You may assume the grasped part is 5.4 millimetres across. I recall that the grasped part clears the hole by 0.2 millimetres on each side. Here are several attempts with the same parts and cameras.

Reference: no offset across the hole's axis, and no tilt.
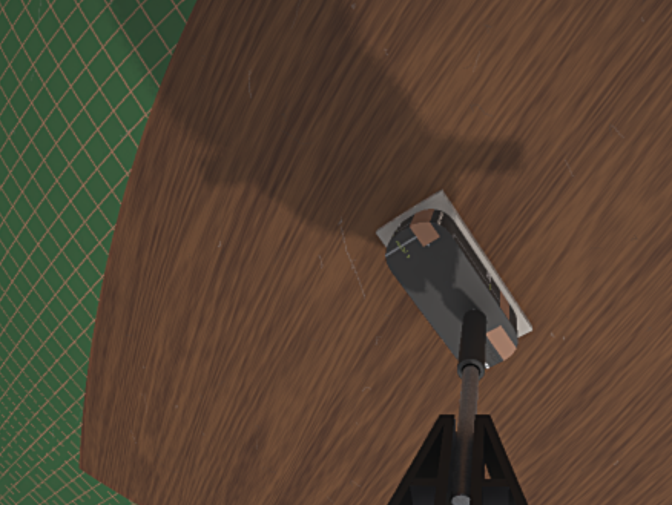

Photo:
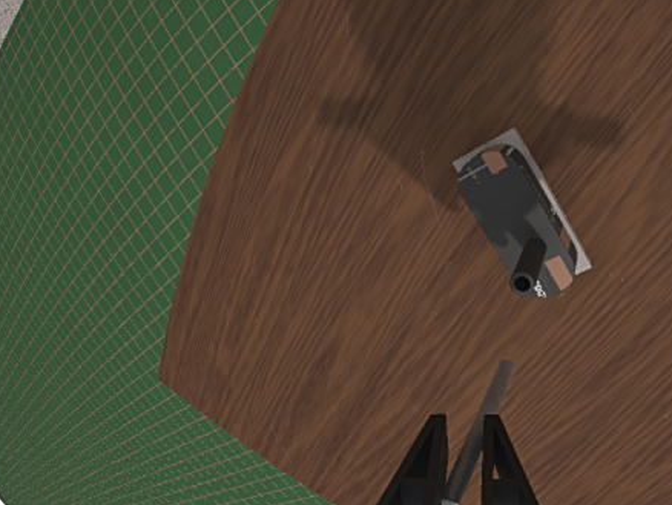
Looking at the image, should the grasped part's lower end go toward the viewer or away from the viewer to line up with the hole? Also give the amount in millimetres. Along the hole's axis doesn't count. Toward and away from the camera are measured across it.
Toward, 14.4 mm

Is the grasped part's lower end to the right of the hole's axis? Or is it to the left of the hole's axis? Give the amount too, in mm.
Right, 4.4 mm
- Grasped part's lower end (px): (507, 365)
